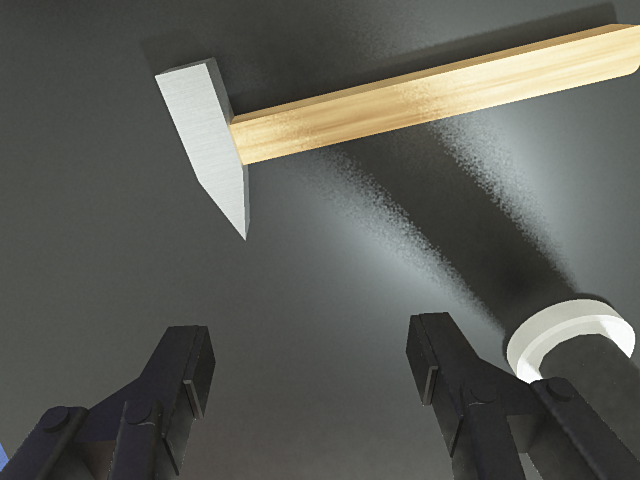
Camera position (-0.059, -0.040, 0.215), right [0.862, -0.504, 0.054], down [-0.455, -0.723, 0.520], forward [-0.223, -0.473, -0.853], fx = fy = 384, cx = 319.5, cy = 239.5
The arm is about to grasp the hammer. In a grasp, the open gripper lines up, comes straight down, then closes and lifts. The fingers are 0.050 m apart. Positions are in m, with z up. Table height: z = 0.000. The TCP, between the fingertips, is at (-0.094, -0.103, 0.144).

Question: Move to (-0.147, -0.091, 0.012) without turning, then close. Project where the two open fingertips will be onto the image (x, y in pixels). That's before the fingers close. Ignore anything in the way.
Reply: (166, 189) and (255, 186)

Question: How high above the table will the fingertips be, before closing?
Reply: 0.012 m

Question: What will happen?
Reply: It's held firmly, and lifts cleanly.

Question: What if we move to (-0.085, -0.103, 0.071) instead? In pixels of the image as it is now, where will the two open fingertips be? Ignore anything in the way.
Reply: (263, 200) and (384, 196)

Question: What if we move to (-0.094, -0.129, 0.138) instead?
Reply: (270, 378) and (435, 369)

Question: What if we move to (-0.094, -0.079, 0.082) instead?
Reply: (201, 175) and (339, 169)

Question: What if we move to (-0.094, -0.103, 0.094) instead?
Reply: (237, 240) and (373, 234)
